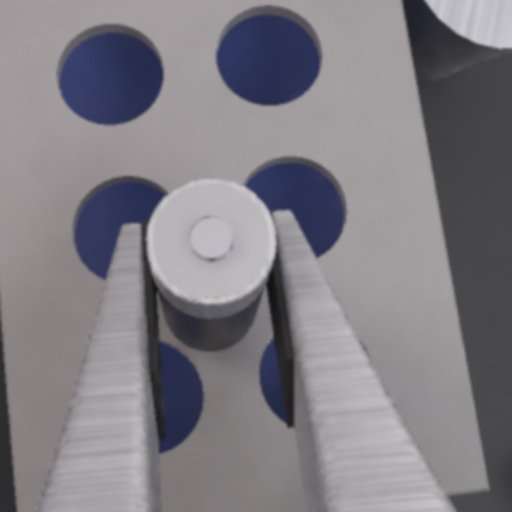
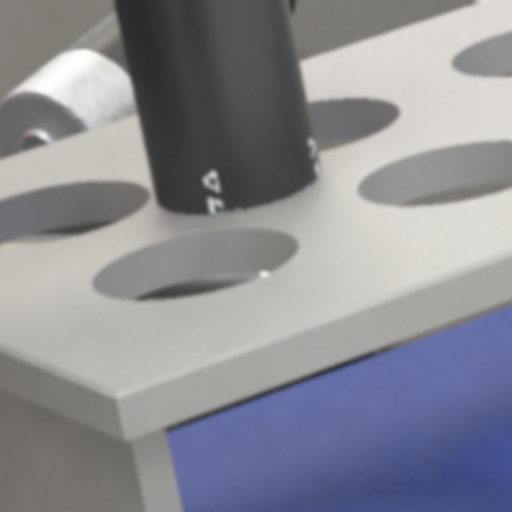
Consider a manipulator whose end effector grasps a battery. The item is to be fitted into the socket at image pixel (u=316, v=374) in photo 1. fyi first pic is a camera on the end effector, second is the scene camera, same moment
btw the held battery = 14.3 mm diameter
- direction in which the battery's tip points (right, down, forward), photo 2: [0.15, 0.91, 0.38]
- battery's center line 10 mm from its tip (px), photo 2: x=216, y=76
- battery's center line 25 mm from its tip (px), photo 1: x=210, y=277

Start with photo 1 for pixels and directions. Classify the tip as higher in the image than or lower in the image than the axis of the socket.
higher

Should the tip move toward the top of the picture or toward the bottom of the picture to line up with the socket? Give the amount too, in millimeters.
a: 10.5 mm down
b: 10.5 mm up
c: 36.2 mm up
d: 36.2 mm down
a
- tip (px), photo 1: x=209, y=304
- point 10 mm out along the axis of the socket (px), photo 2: x=170, y=146
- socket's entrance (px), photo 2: x=195, y=263

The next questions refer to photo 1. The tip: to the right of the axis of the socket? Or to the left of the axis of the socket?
left

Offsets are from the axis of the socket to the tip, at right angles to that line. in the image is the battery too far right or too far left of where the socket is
too far left
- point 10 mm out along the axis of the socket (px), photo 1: x=322, y=368
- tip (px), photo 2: x=239, y=189
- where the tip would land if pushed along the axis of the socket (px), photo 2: x=240, y=191
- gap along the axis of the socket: 0.1 mm
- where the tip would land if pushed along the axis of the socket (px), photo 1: x=209, y=304

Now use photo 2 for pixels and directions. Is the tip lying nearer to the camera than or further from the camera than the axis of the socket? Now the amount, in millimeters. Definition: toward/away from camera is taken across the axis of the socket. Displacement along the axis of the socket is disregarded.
18.3 mm further
